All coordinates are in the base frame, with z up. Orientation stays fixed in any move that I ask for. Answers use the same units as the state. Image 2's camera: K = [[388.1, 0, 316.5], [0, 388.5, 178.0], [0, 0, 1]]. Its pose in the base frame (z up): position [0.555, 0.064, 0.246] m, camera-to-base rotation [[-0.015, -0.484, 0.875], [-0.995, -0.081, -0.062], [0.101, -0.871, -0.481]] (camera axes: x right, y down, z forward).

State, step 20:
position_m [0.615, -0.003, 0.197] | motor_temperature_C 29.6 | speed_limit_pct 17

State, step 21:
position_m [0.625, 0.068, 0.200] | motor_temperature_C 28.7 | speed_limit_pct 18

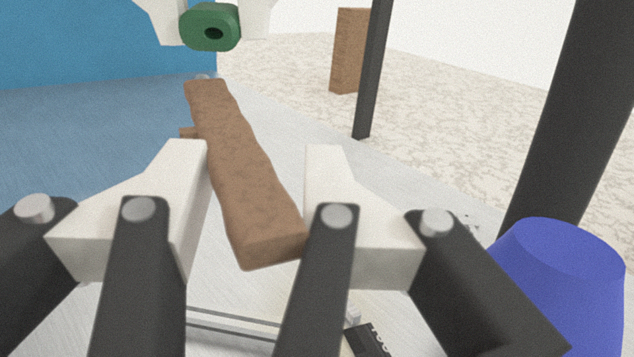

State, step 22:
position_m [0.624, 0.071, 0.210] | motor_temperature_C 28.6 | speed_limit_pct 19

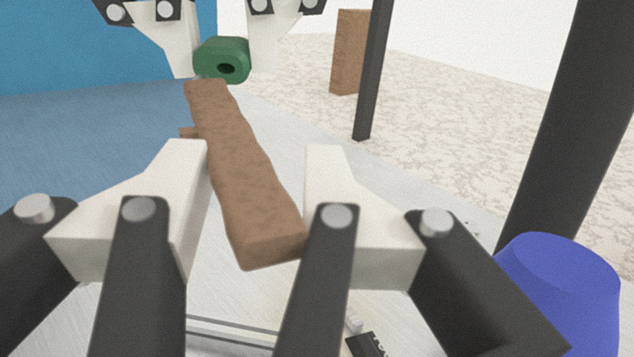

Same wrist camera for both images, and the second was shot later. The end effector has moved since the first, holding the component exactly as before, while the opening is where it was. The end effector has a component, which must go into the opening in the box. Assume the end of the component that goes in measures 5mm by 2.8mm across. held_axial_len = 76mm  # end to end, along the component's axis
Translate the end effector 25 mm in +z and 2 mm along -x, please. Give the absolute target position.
[0.622, 0.071, 0.235]
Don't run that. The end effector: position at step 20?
[0.615, -0.003, 0.197]
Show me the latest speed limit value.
19%
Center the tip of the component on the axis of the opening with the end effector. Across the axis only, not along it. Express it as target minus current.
[0.000, -0.006, 0.001]
